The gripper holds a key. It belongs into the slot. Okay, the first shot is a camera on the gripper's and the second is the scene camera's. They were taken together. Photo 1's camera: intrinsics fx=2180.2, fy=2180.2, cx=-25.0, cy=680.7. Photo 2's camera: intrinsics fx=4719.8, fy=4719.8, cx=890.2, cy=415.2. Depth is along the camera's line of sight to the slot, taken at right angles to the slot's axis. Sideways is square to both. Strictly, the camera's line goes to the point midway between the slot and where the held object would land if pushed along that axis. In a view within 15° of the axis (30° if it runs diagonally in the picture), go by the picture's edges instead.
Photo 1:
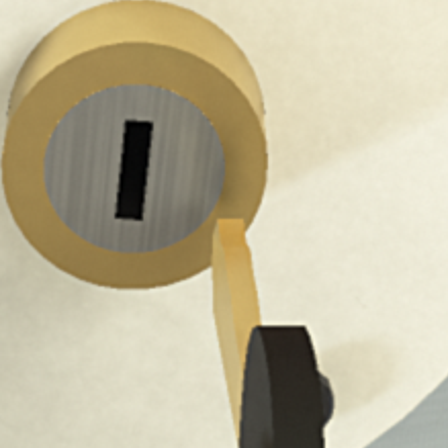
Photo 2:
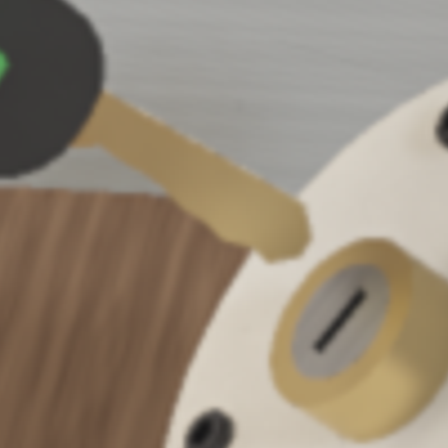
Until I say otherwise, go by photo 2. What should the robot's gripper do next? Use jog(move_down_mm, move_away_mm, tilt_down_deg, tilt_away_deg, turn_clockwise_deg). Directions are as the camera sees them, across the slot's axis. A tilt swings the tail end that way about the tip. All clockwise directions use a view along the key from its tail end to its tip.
jog(4.4, -6.9, -5, -3, 4)
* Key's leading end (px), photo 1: [225, 248]
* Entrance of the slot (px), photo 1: [133, 170]
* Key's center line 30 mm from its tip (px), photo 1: [261, 423]
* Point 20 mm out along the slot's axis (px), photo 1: [129, 294]
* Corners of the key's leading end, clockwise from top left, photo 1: [213, 233], [238, 233], [236, 263], [211, 263]
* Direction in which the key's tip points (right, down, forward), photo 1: [0.02, -0.54, 0.84]
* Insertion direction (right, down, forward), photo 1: [0.07, -0.62, 0.78]
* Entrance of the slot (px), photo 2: [340, 321]
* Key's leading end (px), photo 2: [303, 245]
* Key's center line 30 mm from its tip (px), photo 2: [82, 121]
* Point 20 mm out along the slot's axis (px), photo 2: [209, 230]
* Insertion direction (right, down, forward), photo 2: [0.60, 0.45, 0.66]
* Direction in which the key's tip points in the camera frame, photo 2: [0.68, 0.40, 0.62]
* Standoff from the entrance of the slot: 0.5 cm
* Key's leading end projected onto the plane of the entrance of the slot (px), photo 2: [333, 266]
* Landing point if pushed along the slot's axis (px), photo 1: [223, 221]
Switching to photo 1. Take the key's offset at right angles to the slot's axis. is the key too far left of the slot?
no
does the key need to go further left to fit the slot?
yes
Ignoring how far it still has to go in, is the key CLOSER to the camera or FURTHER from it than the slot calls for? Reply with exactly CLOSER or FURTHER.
FURTHER
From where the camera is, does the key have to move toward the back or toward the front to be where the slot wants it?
front
